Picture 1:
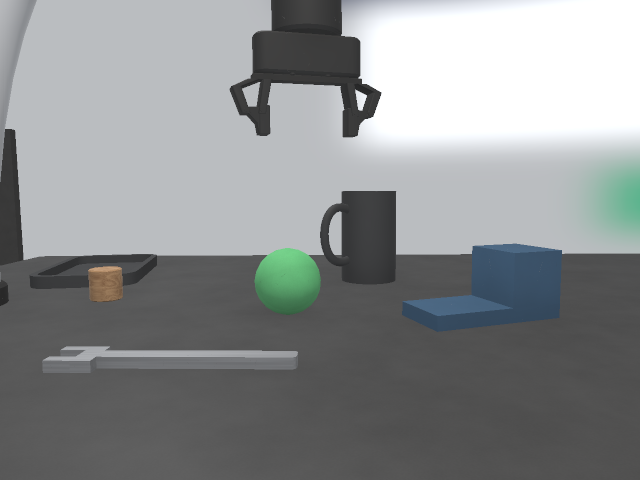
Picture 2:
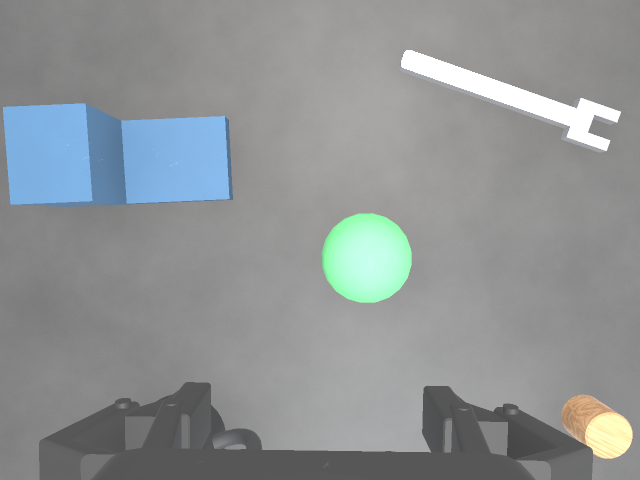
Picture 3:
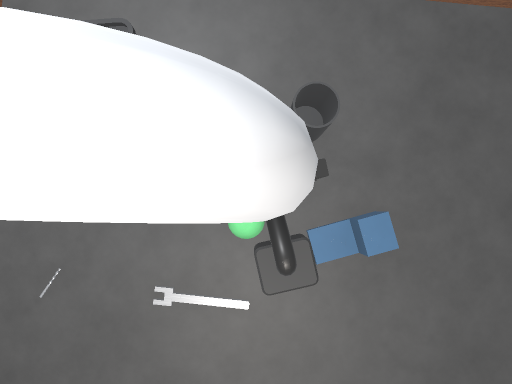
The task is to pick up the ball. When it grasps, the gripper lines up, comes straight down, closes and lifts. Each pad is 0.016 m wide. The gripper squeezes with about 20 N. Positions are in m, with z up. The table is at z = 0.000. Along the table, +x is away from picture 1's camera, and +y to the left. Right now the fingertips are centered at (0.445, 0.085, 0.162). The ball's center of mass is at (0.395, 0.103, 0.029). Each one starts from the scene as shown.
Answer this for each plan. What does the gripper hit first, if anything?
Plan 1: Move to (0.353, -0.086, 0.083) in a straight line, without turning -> Nothing
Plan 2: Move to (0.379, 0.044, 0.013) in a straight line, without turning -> The ball
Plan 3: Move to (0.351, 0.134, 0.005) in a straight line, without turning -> The ball
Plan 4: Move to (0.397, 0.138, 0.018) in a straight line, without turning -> The ball
